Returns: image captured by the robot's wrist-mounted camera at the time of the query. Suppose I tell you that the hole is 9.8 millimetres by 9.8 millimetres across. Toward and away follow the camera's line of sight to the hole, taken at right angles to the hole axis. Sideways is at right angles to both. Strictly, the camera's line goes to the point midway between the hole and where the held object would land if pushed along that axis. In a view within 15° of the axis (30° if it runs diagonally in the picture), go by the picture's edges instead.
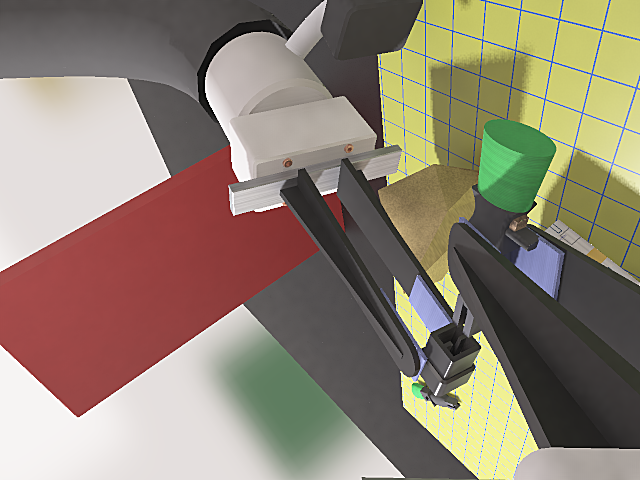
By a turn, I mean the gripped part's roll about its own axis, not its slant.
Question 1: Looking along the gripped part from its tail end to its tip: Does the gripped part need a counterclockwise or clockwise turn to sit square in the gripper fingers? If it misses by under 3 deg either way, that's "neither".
Clockwise
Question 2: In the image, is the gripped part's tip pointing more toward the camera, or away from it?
Away
